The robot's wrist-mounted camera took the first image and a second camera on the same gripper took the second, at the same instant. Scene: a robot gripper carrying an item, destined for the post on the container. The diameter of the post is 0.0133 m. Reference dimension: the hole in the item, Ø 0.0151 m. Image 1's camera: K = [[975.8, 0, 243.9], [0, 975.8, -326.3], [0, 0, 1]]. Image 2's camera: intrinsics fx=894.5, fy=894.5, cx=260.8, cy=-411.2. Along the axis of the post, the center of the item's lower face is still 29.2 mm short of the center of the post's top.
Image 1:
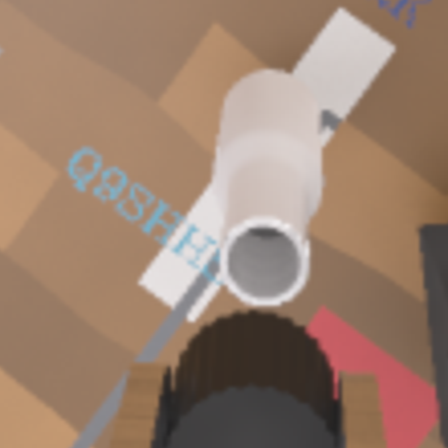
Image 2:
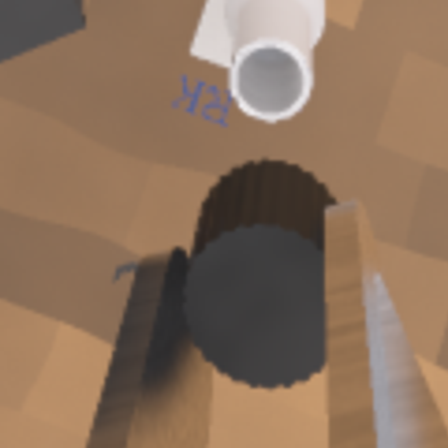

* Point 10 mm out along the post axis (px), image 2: (267, 118)
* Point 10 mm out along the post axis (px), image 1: (261, 307)
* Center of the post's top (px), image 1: (263, 262)
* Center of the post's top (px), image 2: (270, 80)
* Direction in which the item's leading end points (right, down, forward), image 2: [0.07, 0.00, 1.00]
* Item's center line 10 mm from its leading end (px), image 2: (265, 295)
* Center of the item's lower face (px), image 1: (254, 388)
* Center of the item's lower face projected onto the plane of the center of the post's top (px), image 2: (277, 99)
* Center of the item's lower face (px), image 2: (271, 233)
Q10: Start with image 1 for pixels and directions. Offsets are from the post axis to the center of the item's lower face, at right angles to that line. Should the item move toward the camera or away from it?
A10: away
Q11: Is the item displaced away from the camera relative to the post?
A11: No
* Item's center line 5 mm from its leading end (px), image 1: (253, 423)
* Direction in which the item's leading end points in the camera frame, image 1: [0.03, -0.03, 1.00]
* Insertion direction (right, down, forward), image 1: [0.05, -0.01, 1.00]
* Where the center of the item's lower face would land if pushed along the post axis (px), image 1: (261, 240)
